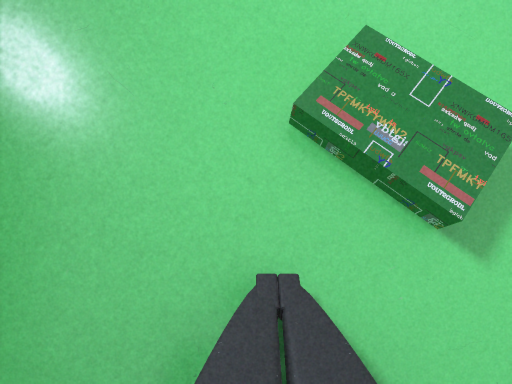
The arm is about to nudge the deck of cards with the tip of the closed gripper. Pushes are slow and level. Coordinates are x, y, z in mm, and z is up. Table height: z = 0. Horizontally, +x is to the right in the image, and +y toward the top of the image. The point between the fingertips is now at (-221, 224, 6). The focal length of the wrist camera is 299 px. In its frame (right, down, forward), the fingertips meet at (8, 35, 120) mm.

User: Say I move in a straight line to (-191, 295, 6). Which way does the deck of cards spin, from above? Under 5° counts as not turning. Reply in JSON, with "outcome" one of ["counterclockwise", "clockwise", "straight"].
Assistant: {"outcome": "clockwise"}
